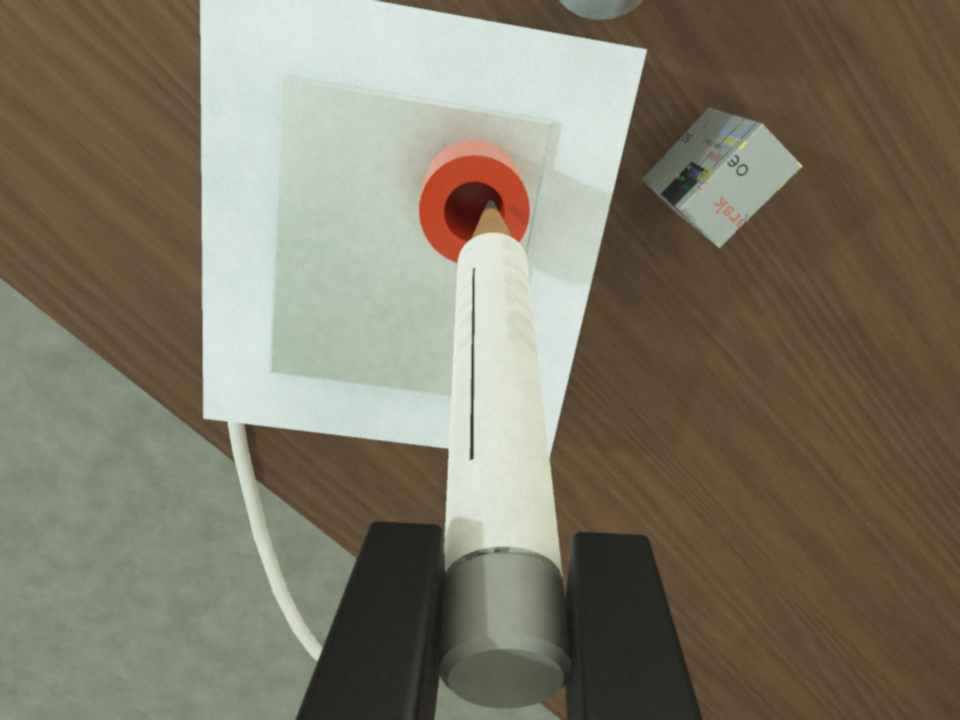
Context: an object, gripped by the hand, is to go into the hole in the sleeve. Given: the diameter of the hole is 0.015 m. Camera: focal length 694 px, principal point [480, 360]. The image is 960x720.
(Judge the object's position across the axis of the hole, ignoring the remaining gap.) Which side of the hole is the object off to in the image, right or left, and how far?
Right, 3.8 mm
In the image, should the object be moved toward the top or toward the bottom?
Bottom
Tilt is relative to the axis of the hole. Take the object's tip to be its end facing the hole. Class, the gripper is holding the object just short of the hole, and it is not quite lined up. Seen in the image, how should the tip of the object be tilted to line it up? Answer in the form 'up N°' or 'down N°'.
down 12°
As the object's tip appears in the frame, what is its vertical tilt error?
Tip tilted up
